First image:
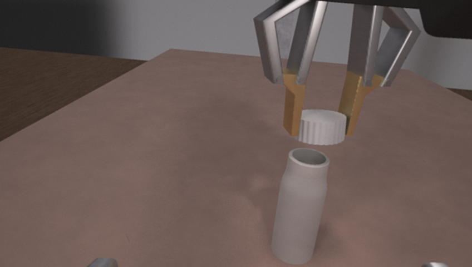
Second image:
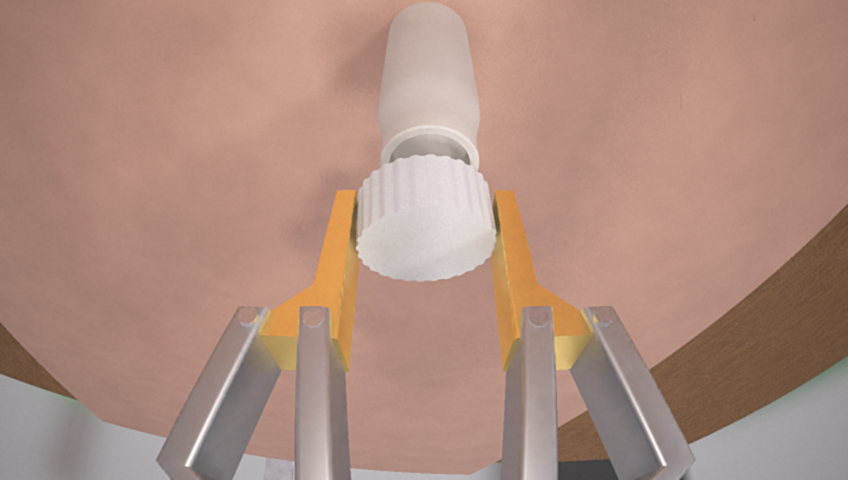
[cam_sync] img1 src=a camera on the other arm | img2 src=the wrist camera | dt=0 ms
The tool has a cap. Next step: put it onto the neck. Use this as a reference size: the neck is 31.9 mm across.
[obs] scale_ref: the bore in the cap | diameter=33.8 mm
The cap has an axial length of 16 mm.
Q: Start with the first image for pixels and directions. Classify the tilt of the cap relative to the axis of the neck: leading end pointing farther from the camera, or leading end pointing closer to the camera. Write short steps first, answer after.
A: If it were straight, the cap would be seen about 68° from end-on
It's seen about 72° from end-on
Its tail end leans 72 - 68 = 4° farther from the camera, so its leading end points closer to the camera
Answer: Closer
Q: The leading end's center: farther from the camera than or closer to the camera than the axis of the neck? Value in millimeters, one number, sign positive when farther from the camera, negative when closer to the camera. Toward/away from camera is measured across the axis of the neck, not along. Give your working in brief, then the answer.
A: The first image: leading end at [317, 136], neck at [309, 156]
The second image: leading end at [423, 199], neck at [429, 165]
Let g be the gap along the axis, d the offset away from the first image's camera, and s the offset to the right in the first image
s ≈ 3.6 mm
In the first image it looks 16.0 mm out along the axis: 0.9 g + 0.44 d = 16.0
In the second image it looks -1.9 mm across the axis (right is positive): -0.48 d - 0.88 s = -1.9
Solving: g = 19.1 mm, d = -2.6 mm
Answer: -2.6
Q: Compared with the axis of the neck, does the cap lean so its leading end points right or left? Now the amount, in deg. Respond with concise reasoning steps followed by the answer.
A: Leading end at [317, 136]
10 mm back along its center line: [318, 123]
If it were straight, that would be at [320, 124]
The difference has a component of 1.5 px left
At about 1.4 px/mm, that's 1.5 / 1.4 = 1.1 mm
Its tail end leans asin(1.1 / 10) = 6° that way, so its leading end points right
Answer: Right, 6°
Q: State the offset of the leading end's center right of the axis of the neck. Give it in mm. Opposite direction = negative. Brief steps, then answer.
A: Leading end at [317, 136], neck at [309, 156]
Gap along the axis ≈ 19.1 mm
Pushed straight on, it lands at [313, 158]
Its miss has a component of 4.8 px right
Scale that way ≈ 1.32 px/mm
Offset = 4.8 / 1.32 = 3.6 mm
Answer: 3.6
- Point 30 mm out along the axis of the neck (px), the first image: [315, 121]
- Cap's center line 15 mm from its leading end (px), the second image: [426, 244]
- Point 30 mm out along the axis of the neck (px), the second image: [430, 238]
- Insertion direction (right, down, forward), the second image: [0.00, -0.78, 0.63]
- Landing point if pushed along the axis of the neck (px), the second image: [423, 156]
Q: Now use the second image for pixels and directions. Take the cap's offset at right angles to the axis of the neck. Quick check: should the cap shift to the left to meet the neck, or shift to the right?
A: It should shift to the right.
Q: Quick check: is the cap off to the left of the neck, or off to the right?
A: It's off to the left.
